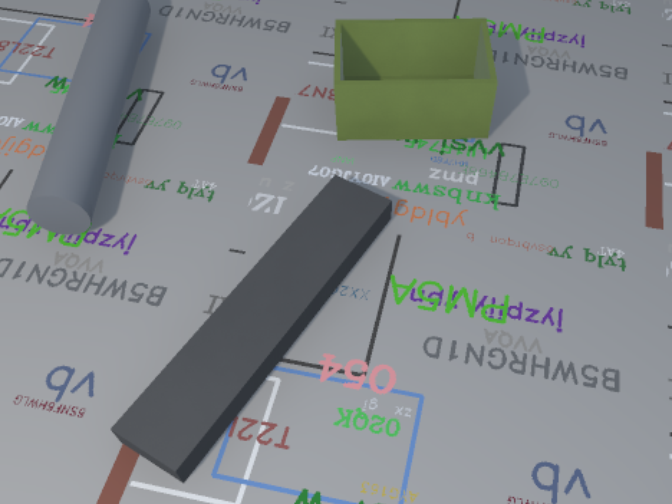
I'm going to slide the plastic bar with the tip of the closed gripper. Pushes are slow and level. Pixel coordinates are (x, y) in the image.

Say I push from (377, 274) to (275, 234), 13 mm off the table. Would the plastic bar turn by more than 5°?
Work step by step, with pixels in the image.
In the image, it goes mostly left.
The center of mass is at (268, 310). Projected to the push's height, it's at (267, 306).
The push's line passes above the center of mass.
Pushing left, above the center of mass, turns it counterclockwise.
Answer: Yes.
